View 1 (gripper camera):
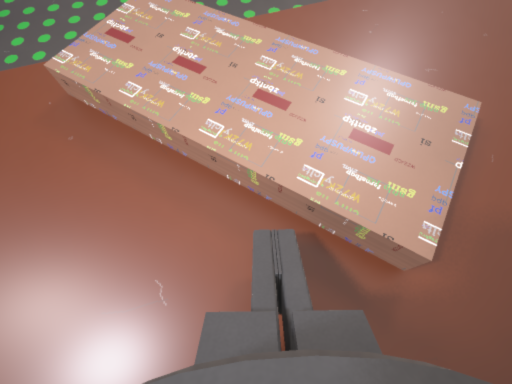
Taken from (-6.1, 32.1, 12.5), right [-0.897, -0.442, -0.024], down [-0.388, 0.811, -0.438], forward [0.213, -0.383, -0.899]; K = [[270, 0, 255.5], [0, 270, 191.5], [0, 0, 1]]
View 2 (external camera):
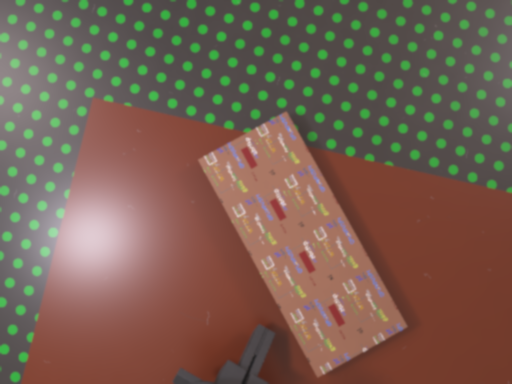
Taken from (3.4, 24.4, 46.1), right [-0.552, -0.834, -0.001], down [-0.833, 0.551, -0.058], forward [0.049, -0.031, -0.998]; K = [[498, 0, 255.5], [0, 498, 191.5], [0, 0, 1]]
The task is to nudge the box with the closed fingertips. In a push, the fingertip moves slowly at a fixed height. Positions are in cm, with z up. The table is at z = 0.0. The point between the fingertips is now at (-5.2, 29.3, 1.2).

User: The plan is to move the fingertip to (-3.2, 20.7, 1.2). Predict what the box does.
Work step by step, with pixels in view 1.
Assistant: The push goes from (273, 247) to (305, 94).
In view 1, it goes mostly up.
The center of mass is at (248, 97).
The push's line passes right of the center of mass.
Pushing up, right of the center of mass, turns it counterclockwise.
Answer: It slides, and turns counterclockwise by about 25° (seen from above).

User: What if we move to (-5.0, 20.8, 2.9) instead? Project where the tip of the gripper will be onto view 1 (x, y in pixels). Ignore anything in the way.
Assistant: (343, 81)

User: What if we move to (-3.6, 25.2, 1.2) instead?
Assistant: (278, 159)

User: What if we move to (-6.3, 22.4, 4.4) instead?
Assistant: (372, 85)

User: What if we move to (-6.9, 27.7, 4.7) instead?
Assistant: (347, 194)

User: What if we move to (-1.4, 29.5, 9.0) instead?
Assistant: (98, 64)

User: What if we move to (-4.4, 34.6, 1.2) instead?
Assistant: (189, 369)
